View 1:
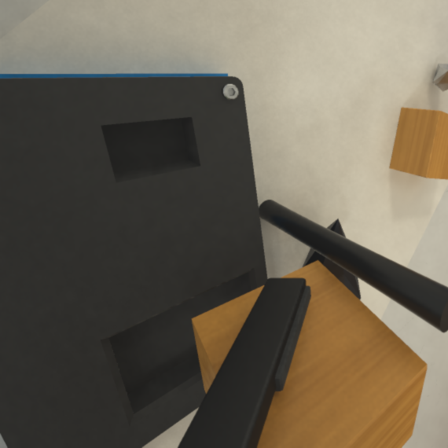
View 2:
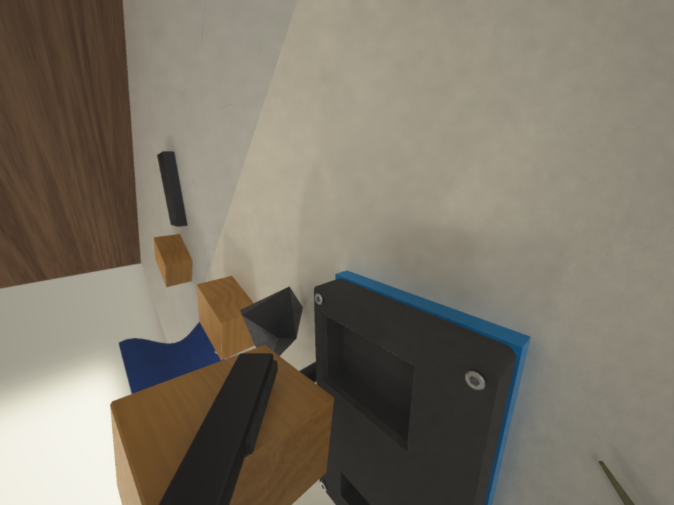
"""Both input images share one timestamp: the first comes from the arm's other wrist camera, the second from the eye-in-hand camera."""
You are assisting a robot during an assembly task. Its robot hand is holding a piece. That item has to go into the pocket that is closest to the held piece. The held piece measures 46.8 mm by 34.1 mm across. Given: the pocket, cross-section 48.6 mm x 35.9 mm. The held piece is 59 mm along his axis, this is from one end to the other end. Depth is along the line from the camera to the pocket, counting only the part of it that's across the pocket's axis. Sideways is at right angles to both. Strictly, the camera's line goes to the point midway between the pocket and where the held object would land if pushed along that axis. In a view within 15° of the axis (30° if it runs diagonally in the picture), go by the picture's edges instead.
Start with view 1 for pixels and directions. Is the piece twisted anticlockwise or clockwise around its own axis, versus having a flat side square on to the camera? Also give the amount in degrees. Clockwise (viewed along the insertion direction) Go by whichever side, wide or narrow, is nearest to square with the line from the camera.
Clockwise, 19°

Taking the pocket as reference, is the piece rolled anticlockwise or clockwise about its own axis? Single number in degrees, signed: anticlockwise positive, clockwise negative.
0
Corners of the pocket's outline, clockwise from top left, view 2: (323, 317), (411, 368), (404, 445), (325, 379)
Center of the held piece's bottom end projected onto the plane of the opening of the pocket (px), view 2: (333, 376)
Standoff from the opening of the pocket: 23 mm
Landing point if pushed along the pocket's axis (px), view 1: (238, 291)
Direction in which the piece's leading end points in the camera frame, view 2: [0.68, -0.09, 0.73]
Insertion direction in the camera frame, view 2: [0.74, -0.20, 0.64]

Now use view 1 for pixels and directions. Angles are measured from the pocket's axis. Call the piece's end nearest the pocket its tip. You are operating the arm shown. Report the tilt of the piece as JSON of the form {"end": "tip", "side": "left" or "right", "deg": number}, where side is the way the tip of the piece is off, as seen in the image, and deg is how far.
{"end": "tip", "side": "right", "deg": 6}
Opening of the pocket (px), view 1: (198, 339)

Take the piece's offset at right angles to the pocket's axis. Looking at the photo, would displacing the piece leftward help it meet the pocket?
Yes

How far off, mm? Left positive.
-21 mm
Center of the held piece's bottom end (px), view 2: (293, 401)
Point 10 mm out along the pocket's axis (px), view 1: (207, 353)
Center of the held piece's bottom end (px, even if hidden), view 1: (264, 318)
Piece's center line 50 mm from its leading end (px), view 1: (343, 434)
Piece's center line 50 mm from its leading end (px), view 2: (164, 478)
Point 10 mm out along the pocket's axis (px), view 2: (343, 386)

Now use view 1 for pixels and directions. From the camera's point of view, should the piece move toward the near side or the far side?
Toward the far side.

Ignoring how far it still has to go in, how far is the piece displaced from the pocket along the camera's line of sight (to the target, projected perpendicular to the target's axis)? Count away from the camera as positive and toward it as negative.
-6 mm
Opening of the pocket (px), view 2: (360, 374)
